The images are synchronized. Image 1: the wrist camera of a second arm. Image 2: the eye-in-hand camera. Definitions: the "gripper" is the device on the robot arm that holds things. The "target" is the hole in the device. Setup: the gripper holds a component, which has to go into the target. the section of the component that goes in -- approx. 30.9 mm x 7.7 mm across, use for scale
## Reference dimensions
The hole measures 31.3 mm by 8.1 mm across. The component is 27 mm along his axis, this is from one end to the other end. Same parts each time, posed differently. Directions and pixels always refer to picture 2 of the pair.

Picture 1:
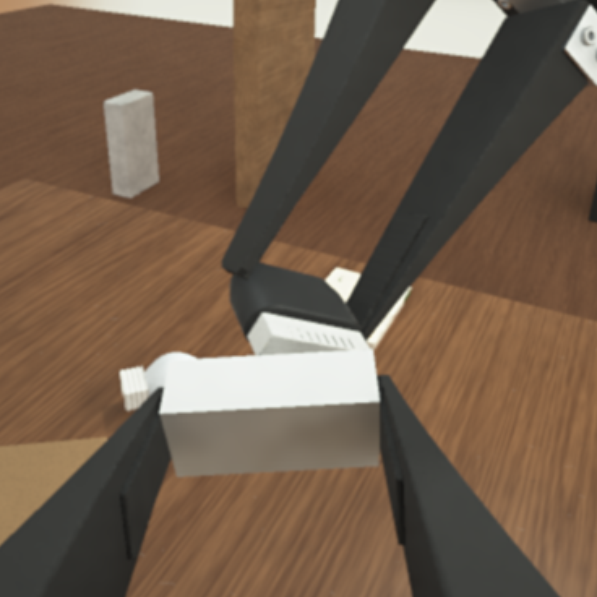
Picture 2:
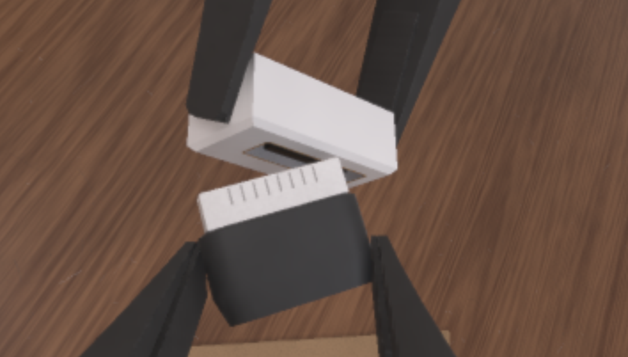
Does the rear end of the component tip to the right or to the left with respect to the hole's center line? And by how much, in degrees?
16° right

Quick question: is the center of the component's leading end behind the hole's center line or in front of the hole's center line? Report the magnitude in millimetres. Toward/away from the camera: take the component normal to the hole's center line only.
9 mm in front

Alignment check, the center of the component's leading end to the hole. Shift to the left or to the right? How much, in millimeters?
9 mm right

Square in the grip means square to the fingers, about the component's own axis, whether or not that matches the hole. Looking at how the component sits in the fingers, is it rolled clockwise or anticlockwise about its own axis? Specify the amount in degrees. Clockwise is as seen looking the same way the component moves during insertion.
14° clockwise

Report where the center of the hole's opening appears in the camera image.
[307, 164]

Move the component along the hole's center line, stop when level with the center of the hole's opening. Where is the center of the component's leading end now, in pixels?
[268, 150]

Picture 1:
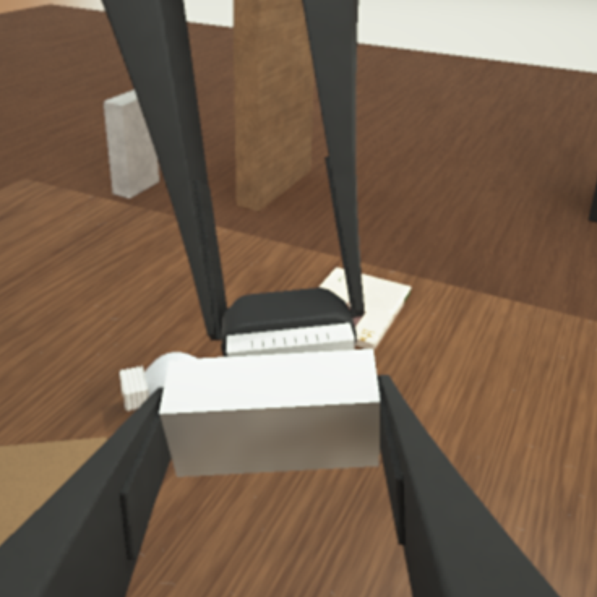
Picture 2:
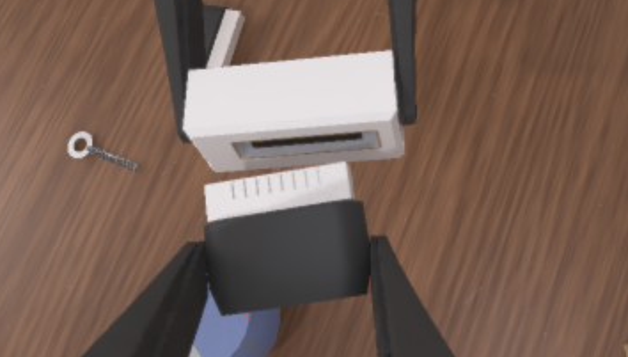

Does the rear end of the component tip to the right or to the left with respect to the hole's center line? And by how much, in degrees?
8° right

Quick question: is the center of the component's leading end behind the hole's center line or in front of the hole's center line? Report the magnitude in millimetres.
1 mm behind

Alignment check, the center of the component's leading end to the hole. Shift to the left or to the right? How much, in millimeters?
6 mm right

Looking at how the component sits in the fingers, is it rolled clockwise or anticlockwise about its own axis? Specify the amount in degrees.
7° anticlockwise

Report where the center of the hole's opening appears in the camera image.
[306, 145]

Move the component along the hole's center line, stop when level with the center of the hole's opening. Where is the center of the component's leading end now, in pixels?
[278, 147]

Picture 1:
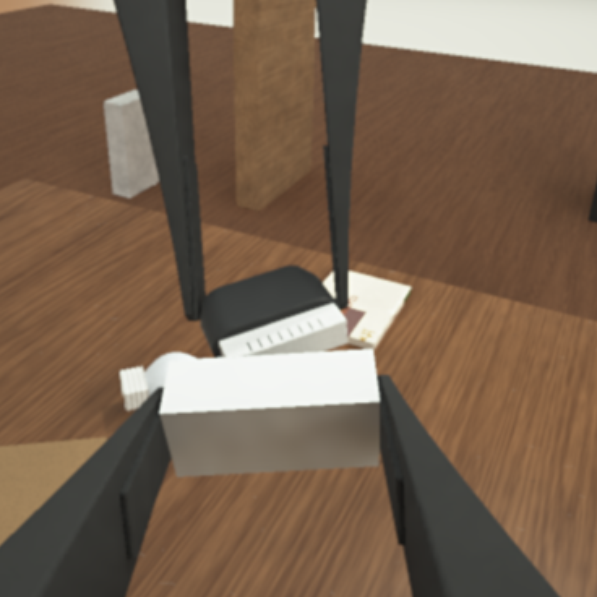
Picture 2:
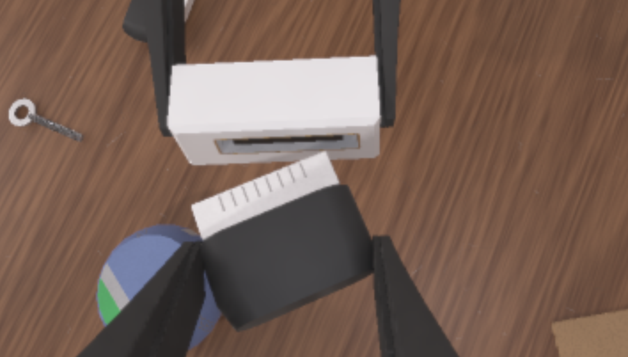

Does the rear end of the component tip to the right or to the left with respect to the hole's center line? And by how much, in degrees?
22° right

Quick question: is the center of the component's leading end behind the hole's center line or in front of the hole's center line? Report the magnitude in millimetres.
1 mm behind

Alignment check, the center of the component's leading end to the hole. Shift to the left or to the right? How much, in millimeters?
6 mm right

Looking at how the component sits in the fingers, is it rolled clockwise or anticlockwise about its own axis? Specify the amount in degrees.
1° clockwise

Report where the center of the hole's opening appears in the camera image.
[288, 144]

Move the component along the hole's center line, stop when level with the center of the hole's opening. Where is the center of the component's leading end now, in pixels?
[261, 144]
